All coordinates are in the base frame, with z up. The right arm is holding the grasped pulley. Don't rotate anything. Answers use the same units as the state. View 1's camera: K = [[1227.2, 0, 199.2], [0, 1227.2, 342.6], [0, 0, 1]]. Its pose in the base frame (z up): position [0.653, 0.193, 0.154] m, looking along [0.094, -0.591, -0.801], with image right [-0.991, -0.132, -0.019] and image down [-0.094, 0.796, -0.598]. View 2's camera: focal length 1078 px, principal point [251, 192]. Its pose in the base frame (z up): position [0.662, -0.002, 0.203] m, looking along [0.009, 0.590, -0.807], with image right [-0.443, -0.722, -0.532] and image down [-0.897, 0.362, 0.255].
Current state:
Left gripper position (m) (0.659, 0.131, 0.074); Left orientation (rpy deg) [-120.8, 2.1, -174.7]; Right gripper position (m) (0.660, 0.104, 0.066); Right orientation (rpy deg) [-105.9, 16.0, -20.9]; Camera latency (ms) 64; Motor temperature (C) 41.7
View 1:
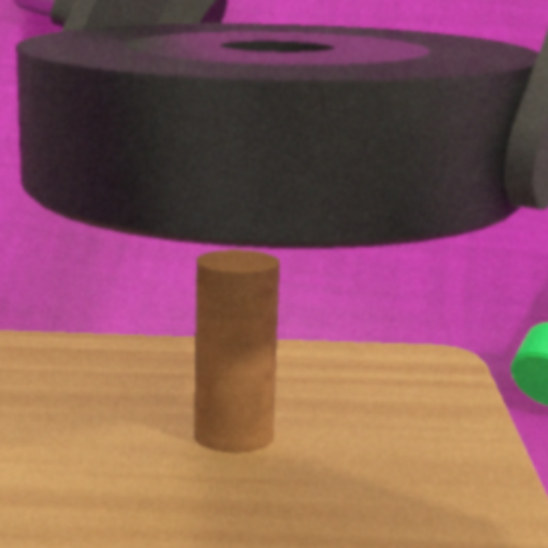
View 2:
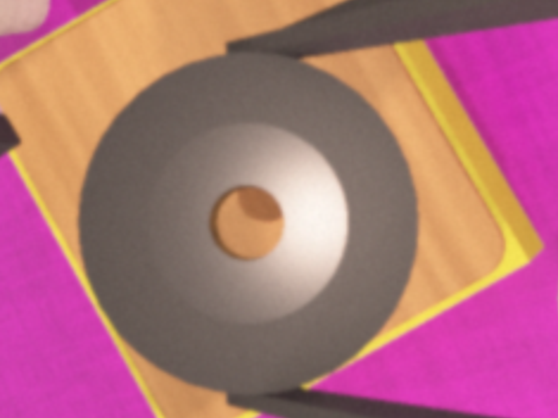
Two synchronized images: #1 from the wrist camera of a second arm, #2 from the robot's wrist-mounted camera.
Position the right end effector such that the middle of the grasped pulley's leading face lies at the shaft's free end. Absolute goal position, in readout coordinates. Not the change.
(0.663, 0.106, 0.056)
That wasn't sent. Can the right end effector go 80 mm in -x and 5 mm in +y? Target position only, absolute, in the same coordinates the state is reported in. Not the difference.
(0.580, 0.109, 0.066)
